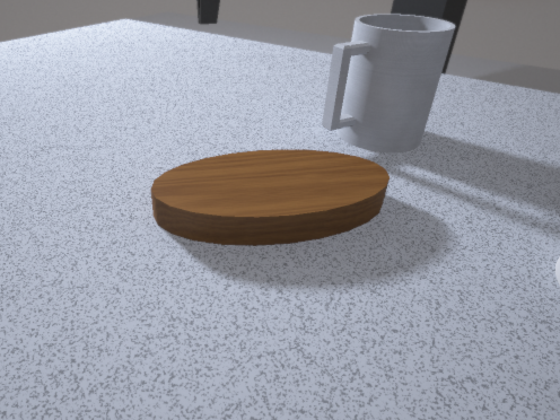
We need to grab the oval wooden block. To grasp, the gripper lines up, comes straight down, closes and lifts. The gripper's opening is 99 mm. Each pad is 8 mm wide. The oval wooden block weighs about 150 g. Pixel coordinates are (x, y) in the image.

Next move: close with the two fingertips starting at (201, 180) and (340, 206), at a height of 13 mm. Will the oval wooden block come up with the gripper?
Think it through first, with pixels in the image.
Way in: a finger hits the oval wooden block at (343, 191).
Answer: No
